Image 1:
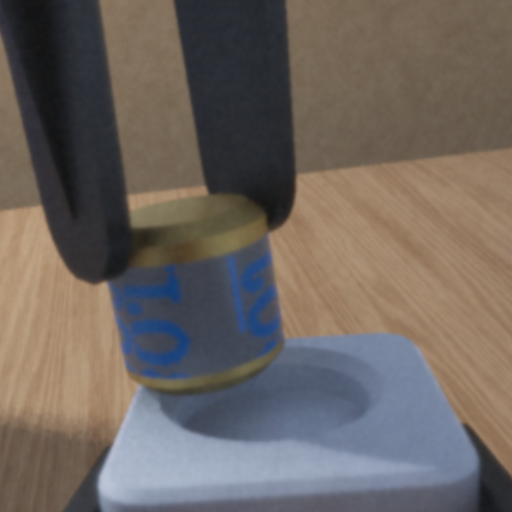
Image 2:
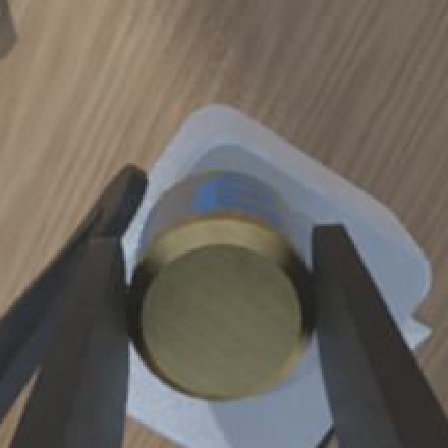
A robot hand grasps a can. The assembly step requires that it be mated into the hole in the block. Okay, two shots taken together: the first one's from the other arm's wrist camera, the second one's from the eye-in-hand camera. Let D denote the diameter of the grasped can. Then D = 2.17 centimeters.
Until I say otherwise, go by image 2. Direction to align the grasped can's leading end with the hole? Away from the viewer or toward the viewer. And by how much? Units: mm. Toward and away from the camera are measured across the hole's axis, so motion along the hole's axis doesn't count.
9.9 mm away

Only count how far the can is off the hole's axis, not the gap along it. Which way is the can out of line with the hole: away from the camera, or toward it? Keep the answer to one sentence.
It is out of line toward the camera.

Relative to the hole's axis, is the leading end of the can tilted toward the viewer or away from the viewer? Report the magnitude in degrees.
3° away

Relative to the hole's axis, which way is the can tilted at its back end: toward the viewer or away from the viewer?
Toward

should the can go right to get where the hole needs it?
yes

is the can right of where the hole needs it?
no

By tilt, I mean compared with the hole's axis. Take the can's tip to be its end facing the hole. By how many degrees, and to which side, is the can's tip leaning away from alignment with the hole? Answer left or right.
5 degrees, right

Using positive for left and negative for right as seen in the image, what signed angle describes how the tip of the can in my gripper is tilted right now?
-5°

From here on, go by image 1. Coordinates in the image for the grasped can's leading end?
[209, 365]

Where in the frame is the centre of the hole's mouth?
[272, 387]

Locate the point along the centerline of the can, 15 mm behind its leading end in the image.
[189, 261]

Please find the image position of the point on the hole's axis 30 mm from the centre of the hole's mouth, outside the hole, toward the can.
[258, 158]

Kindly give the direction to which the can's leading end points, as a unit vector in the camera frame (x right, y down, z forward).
[0.14, 0.96, 0.25]

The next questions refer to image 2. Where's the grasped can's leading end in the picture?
[220, 242]

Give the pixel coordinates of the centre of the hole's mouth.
[248, 300]

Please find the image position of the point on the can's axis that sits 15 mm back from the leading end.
[220, 292]

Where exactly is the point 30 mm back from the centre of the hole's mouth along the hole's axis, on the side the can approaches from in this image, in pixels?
[284, 439]

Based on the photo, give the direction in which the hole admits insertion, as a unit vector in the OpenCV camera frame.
[-0.10, -0.15, 0.98]

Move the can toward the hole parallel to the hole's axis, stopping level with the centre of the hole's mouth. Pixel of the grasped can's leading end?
[219, 238]

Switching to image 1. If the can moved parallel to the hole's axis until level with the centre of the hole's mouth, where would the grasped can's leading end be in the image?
[209, 374]

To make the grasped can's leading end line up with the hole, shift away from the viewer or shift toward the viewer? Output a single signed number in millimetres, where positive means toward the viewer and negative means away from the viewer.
5.9

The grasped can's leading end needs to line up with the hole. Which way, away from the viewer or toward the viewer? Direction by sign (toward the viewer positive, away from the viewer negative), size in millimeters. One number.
5.9

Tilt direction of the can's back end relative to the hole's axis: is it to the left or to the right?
Left

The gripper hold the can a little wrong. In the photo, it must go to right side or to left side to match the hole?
Right side
